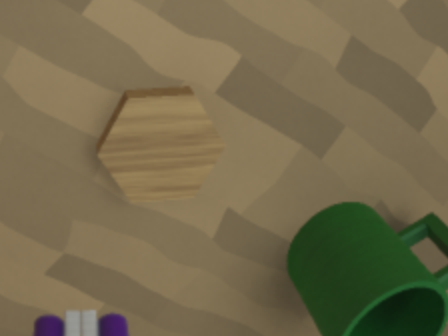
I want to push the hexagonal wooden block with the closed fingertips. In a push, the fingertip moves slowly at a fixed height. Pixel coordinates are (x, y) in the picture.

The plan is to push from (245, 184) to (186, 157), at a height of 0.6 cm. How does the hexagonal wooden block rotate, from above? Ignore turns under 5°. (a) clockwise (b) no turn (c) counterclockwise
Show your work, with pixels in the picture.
In the picture, it goes mostly left.
The center of mass is at (160, 145).
The push's line passes through the center of mass.
Pushing left, through the center of mass, slides it with almost no turn.
Answer: b
